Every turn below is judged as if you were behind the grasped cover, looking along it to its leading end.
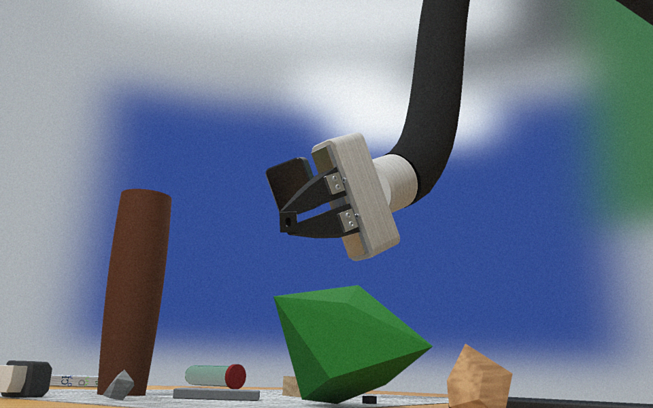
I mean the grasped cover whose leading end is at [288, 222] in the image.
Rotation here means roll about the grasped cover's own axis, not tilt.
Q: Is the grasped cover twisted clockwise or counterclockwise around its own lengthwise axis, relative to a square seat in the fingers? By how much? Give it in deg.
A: Counterclockwise, 18.0°
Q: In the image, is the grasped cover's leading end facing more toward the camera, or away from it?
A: Toward
